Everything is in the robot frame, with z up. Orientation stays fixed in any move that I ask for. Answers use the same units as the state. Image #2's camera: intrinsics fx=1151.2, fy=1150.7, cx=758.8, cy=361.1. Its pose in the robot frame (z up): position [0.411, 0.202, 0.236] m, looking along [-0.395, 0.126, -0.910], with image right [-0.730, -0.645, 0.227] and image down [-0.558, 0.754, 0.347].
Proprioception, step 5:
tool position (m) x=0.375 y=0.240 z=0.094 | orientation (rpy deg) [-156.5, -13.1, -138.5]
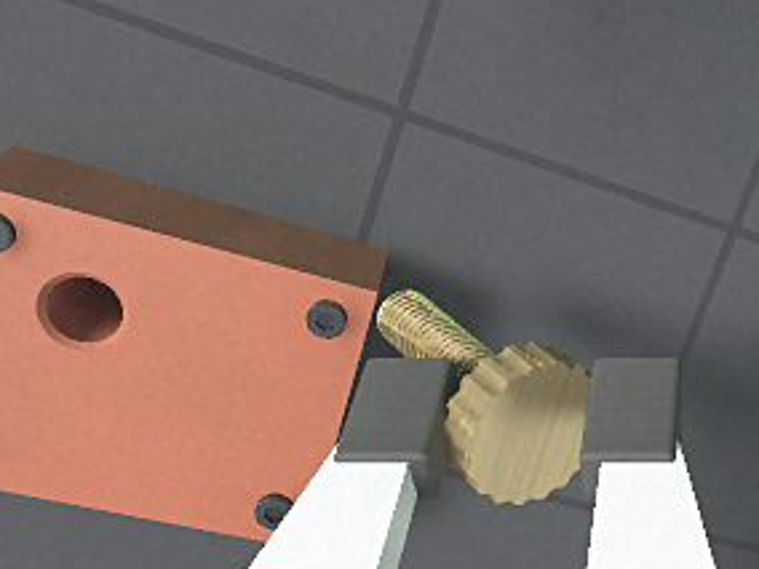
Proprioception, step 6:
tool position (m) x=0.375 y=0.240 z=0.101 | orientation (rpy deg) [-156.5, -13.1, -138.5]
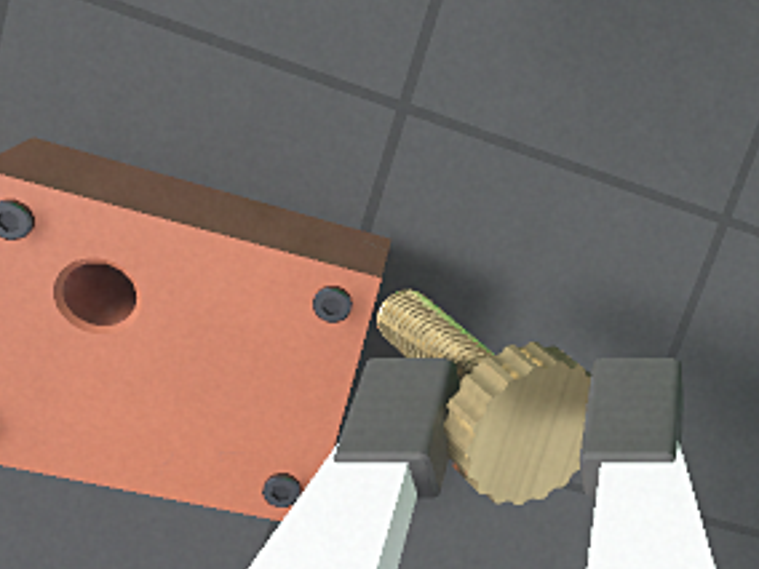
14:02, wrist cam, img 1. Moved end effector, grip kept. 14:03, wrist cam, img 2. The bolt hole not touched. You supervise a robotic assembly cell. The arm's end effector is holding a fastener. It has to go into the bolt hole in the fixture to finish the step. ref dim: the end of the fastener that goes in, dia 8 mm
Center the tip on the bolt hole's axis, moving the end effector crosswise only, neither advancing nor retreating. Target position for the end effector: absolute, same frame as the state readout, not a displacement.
x=0.407 y=0.265 z=0.101

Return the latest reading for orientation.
[-156.5, -13.1, -138.5]

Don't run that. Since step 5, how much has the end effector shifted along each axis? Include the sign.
x=0.000 y=0.000 z=0.007

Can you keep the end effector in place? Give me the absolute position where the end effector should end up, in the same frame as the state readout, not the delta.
x=0.375 y=0.240 z=0.101
